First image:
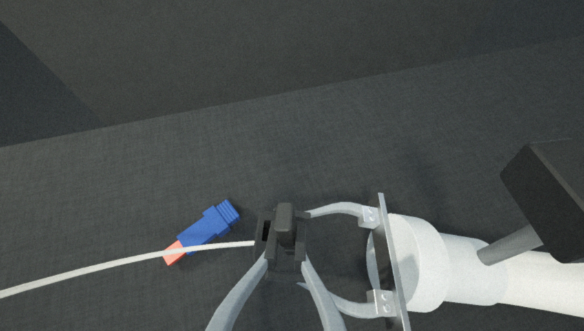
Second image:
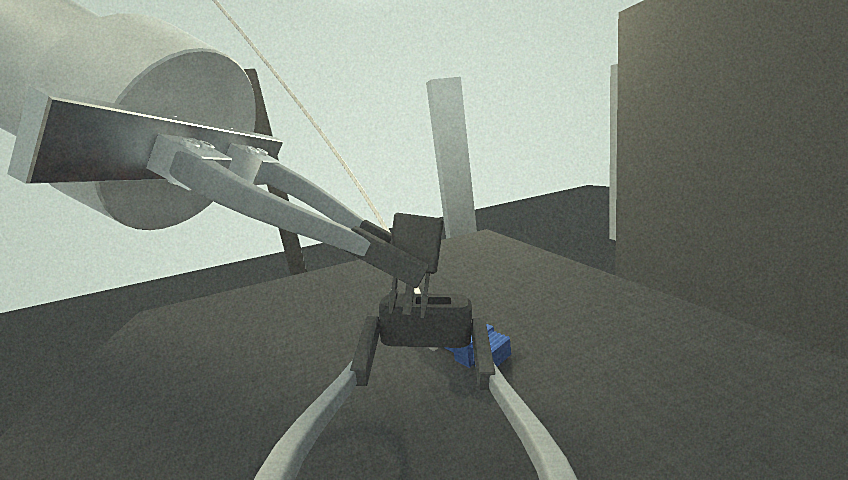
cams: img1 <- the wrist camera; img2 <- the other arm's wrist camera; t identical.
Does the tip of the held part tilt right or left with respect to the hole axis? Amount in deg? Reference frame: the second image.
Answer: left, 8°

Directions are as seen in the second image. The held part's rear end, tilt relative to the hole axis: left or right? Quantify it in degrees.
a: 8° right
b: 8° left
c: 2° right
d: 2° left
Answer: a

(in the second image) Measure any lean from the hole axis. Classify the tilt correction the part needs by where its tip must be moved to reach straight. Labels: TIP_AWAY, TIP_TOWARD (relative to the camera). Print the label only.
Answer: TIP_AWAY

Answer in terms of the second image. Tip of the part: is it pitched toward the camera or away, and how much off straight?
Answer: Toward, 12°

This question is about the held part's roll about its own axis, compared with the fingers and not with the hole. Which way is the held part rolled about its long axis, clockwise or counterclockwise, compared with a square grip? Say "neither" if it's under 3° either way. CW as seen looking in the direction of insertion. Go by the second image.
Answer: neither

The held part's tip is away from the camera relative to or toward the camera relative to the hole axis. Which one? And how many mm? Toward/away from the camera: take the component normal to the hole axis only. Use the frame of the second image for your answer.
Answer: toward, 19.4 mm
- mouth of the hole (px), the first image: (268, 230)
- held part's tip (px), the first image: (292, 245)
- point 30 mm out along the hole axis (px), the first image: (267, 215)
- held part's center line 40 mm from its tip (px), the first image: (284, 217)
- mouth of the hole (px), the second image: (433, 300)
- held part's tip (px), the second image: (407, 313)
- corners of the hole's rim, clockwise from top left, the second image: (416, 296), (450, 297), (451, 304), (414, 304)
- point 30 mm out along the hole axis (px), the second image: (433, 242)
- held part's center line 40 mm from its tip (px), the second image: (418, 222)
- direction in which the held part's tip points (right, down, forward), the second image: [-0.13, 0.99, 0.07]
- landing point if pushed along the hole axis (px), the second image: (407, 320)
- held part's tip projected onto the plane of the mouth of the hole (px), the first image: (291, 246)

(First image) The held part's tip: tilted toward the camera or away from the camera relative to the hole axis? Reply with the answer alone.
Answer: toward

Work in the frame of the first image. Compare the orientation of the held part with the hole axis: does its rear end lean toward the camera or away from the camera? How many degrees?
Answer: away, 8°
